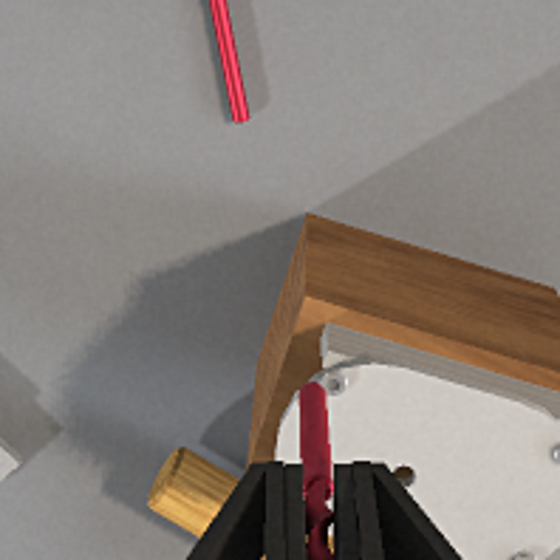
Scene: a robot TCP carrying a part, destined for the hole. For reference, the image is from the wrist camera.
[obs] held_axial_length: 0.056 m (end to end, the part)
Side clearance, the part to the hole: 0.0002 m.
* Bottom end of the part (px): (312, 394)
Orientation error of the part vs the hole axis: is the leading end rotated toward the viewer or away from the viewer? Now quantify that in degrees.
Away, 3 deg
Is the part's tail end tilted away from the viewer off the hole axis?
No
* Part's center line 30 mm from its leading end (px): (318, 514)
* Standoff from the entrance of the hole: 38.6 mm
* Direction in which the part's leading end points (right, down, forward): [0.00, -0.15, 0.99]
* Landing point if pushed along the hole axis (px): (312, 279)
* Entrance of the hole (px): (403, 477)
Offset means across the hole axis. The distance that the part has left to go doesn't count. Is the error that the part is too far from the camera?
No
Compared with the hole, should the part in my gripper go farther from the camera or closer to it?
It should go farther from the camera.
